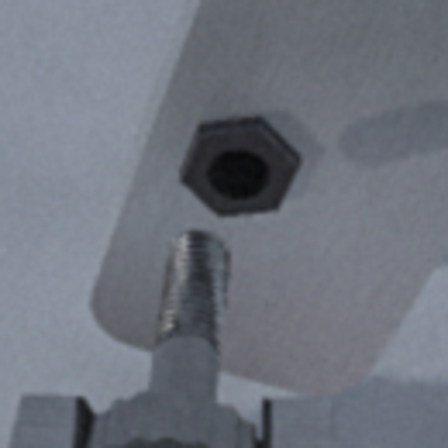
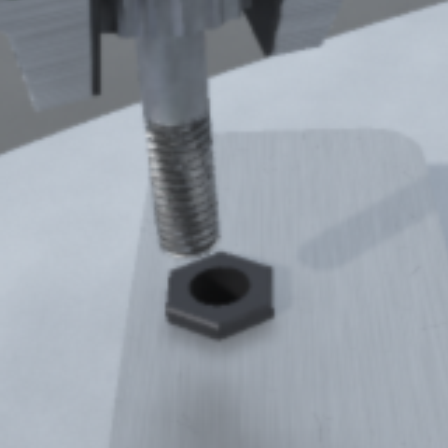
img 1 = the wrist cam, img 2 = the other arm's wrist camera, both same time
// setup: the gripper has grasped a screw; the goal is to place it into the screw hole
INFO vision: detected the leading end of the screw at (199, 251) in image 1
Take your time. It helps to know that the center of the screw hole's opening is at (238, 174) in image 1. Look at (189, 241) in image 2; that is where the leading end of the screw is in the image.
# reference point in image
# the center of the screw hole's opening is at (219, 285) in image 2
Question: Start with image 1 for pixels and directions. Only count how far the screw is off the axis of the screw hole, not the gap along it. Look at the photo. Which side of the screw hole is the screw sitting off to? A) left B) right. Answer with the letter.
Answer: A
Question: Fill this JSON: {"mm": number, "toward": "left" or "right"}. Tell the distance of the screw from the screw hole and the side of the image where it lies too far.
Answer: {"mm": 4, "toward": "left"}
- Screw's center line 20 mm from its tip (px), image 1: (185, 365)
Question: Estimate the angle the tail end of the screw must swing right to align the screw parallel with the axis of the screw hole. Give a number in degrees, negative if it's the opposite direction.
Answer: 0
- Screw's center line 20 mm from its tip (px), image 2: (175, 101)
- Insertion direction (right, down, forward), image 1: [0.00, -0.67, 0.75]
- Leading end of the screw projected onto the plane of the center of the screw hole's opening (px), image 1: (207, 196)
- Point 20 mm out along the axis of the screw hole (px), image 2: (208, 161)
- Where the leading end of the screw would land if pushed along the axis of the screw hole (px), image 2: (197, 311)
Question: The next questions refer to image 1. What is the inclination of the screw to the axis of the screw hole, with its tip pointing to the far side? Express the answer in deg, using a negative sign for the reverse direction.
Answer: 0
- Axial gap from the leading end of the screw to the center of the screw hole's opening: 1.1 cm
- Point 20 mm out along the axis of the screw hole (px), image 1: (229, 275)
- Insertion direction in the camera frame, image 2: [-0.04, 0.76, 0.65]
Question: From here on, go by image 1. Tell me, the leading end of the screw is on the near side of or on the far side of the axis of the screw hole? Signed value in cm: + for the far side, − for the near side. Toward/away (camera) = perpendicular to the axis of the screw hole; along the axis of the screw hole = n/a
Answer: 0.4
